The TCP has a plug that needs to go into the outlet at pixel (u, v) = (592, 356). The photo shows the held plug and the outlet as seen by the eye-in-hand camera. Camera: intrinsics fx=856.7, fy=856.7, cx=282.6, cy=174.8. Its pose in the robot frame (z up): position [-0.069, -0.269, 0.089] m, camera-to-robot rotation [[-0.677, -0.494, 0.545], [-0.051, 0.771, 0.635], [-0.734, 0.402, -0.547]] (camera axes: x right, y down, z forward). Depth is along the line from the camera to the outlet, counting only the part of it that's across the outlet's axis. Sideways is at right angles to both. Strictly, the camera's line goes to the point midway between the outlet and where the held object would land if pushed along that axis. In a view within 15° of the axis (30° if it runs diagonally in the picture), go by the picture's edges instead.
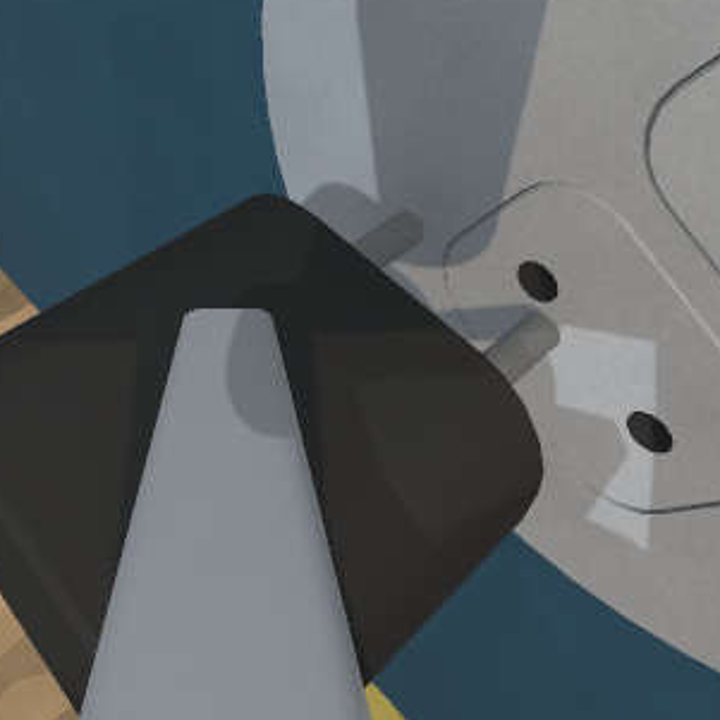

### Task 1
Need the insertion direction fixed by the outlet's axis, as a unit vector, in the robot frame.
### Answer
[0.00, 0.00, -1.00]
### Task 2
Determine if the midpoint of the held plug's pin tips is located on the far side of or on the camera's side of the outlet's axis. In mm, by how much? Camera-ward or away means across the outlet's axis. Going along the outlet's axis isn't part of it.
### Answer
3.2 mm to the far side
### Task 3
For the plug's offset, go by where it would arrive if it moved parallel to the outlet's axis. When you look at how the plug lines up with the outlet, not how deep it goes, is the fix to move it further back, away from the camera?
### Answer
No
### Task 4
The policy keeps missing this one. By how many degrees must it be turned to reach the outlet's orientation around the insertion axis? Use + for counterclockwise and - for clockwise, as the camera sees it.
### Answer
-25°
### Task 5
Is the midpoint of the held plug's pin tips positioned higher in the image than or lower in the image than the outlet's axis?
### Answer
higher
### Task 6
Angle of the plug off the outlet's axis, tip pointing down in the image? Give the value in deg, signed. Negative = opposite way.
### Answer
0
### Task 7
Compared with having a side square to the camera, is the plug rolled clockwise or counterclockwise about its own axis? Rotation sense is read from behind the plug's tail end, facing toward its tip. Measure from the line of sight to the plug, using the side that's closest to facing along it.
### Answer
counterclockwise
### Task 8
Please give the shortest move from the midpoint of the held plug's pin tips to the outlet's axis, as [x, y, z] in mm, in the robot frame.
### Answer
[-14.7, 1.9, 0.0]
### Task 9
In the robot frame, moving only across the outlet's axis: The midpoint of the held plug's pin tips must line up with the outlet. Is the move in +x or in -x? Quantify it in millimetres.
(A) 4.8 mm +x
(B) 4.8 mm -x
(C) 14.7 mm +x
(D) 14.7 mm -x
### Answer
D
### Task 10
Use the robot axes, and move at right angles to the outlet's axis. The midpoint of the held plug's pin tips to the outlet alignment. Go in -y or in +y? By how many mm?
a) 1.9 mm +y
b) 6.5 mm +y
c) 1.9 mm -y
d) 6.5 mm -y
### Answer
a
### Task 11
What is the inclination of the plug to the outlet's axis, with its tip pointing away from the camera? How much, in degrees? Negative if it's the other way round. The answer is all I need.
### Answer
0
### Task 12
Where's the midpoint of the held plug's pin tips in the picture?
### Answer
(475, 273)
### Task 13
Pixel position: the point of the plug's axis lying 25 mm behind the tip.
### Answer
(318, 393)
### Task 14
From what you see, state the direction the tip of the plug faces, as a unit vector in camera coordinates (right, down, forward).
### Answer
[0.73, -0.40, 0.55]
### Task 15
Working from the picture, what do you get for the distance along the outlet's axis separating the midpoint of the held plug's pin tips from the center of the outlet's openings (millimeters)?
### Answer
1.7
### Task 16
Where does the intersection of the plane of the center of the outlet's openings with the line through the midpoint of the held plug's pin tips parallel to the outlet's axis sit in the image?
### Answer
(484, 267)
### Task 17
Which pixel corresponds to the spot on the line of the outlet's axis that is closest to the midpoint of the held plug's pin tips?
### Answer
(583, 364)
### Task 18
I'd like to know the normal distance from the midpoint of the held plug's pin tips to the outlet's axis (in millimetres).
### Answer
14.8
